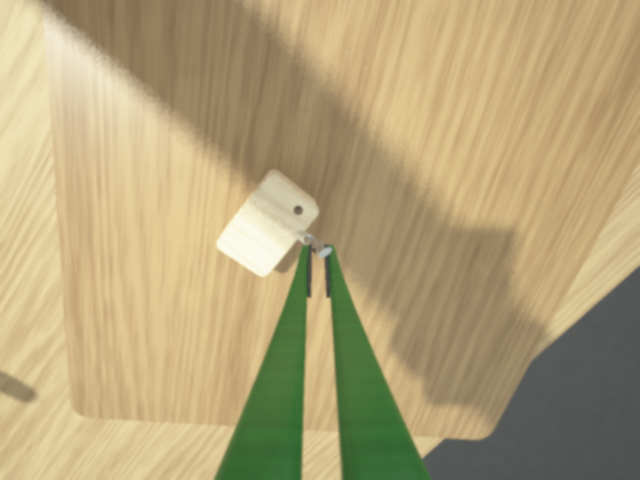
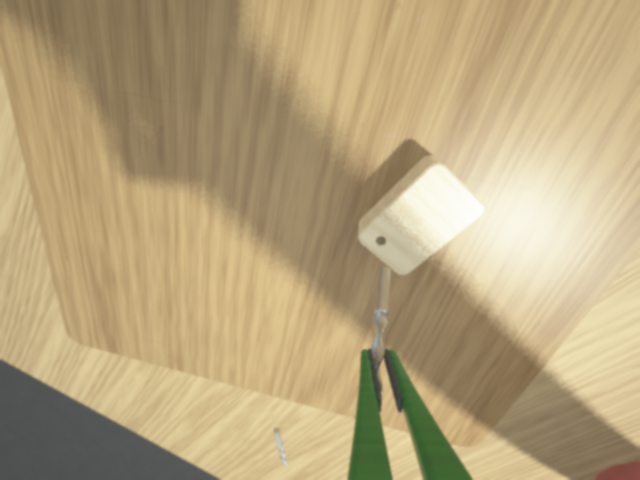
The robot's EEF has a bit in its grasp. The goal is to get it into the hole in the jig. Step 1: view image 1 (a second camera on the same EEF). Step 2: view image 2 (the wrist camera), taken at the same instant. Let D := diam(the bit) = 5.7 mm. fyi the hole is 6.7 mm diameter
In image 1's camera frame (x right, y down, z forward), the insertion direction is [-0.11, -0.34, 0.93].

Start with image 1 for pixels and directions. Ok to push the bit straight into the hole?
No. Tilt the bit's back end 7° left and 12° farther from the camera, pivoting on its leading end. Shift the bit 3.7 mm closer to the camera. Then guide it straight in.
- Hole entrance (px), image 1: (298, 210)
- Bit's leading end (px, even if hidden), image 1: (301, 235)
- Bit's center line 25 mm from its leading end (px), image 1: (308, 240)
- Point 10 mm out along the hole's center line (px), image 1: (298, 214)
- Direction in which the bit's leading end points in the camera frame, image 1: [-0.20, -0.12, 0.97]
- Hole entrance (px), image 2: (381, 241)
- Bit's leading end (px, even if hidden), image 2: (385, 269)
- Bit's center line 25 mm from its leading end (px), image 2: (381, 308)
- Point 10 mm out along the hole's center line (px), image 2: (381, 248)
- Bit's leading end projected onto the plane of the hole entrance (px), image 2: (381, 235)
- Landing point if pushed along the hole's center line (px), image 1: (298, 215)
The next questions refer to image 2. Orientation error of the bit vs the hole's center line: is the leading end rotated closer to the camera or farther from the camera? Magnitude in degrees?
12° closer
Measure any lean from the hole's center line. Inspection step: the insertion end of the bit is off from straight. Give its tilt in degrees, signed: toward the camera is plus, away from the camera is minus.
12°
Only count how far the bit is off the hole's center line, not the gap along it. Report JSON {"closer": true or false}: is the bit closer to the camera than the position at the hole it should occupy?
{"closer": true}
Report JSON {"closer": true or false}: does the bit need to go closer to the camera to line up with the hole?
{"closer": false}
